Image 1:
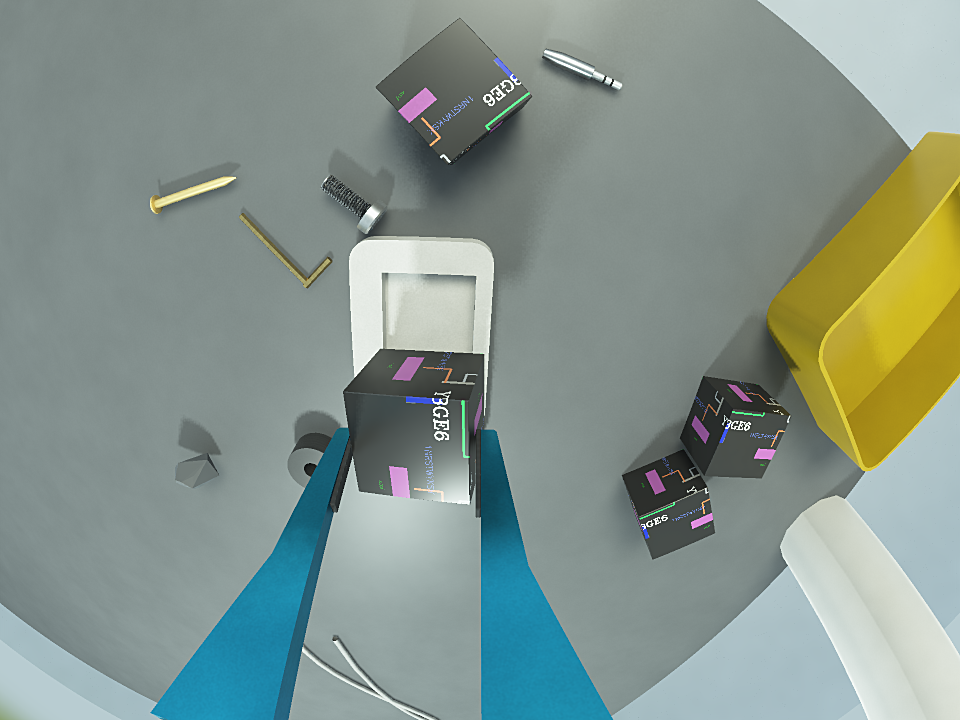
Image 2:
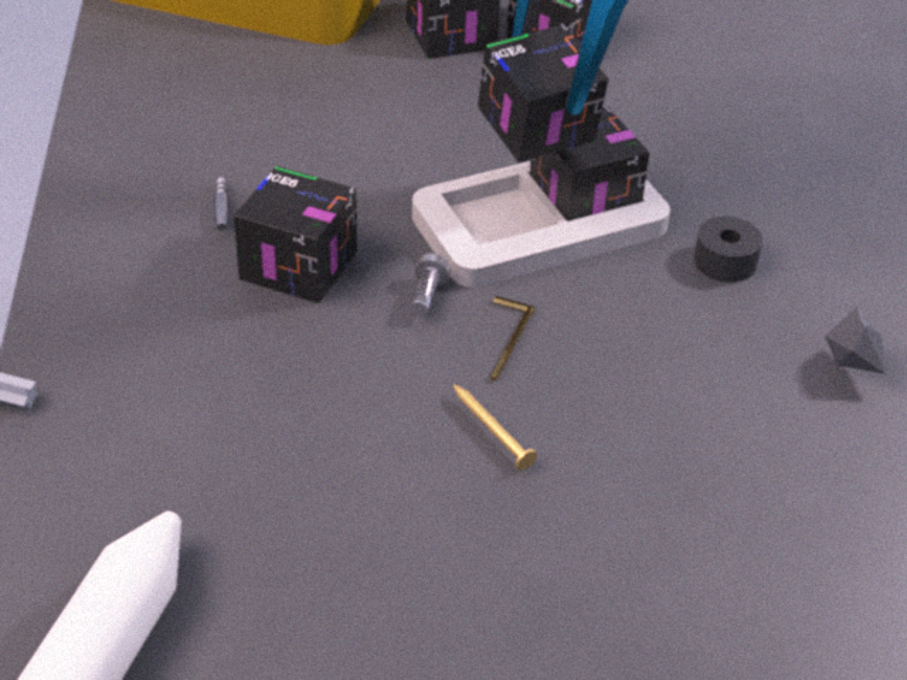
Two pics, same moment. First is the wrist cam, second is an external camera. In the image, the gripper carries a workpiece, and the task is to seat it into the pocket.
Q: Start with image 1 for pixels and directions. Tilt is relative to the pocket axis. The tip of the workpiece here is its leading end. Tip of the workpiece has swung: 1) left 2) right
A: 2
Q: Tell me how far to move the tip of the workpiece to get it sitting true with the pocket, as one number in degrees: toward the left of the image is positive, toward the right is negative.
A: 8°
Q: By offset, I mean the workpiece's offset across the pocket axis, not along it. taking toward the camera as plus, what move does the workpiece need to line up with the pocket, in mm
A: +17.1 mm
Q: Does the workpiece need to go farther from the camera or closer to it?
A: Closer to the camera, by 17.1 mm.
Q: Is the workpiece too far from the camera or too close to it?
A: Too far from the camera, by 17.1 mm.
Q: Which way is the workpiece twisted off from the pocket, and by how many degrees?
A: Counterclockwise, 3°
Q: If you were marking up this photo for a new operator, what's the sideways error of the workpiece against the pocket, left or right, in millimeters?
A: Right, 9.2 mm
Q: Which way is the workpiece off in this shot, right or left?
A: It's off to the right.
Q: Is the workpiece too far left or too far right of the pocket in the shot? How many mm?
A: Right, 9.2 mm
